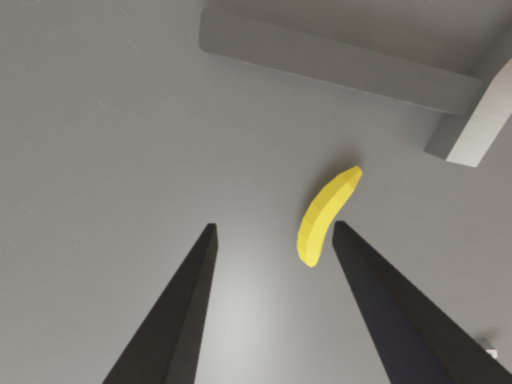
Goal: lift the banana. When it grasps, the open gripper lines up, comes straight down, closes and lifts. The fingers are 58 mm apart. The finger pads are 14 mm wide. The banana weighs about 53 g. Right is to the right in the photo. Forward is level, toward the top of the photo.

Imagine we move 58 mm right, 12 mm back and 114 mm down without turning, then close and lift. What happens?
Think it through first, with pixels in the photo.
Open fingertips: (293, 175) and (353, 173)
Their height above the table: 12 mm
Way in: a finger hits the banana at (354, 181).
Answer: A finger hits the banana on the way in.

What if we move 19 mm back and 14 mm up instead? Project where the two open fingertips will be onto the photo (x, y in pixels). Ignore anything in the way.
(216, 282) and (336, 280)

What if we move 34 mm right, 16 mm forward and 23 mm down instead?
(281, 185) and (384, 183)

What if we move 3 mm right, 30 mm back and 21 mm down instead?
(229, 253) and (320, 251)

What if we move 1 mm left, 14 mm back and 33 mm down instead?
(224, 221) and (312, 220)

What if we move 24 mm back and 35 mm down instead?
(227, 233) and (312, 231)

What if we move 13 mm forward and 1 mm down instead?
(216, 210) and (335, 208)

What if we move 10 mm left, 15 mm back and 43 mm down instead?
(212, 215) and (296, 213)
